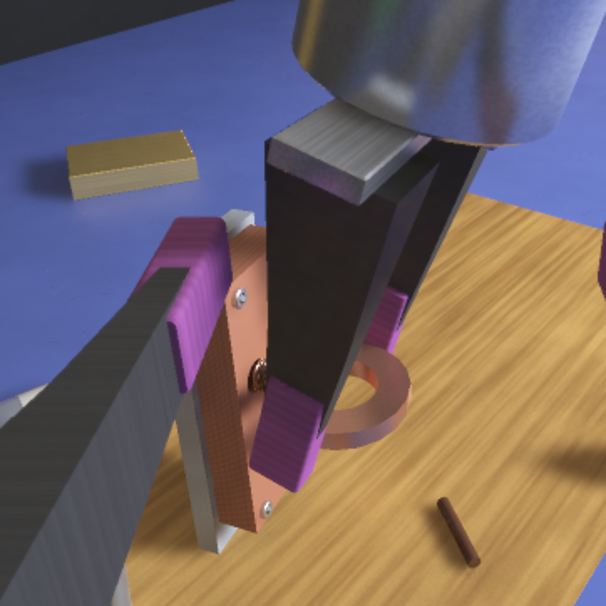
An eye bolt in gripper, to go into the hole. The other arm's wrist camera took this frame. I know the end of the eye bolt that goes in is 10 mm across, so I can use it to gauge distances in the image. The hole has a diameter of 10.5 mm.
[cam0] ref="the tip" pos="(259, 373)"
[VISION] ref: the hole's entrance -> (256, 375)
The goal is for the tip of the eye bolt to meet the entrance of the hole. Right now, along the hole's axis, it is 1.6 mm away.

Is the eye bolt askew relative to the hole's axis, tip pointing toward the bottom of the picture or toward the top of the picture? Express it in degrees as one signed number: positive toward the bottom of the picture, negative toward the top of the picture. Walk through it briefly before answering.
Tip at (259, 373)
30 mm back along its center line: (354, 395)
If it were straight, that would be at (352, 395)
The difference has a component of 1.0 px toward the top of the picture
At about 3.6 px/mm, that's 1.0 / 3.6 = 0.3 mm
Its rear end leans asin(0.3 / 30) = 1° that way, so its tip points toward the bottom of the picture
Final answer: +1

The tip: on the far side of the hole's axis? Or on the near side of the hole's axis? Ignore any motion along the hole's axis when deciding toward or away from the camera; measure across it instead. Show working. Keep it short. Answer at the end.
Tip at (259, 373), hole at (256, 375)
Gap along the axis ≈ 1.6 mm
Pushed straight in, it lands at (254, 372)
Its miss has a component of 2.8 px to the near side
Scale that way ≈ 1.54 px/mm
Offset = 2.8 / 1.54 = 1.8 mm
Final answer: Near side

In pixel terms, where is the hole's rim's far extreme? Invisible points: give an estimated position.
(264, 377)

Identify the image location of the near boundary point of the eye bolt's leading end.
(253, 372)

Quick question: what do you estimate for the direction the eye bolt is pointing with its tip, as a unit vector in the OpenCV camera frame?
[-0.96, -0.15, 0.25]

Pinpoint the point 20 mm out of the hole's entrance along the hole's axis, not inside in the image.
(317, 389)
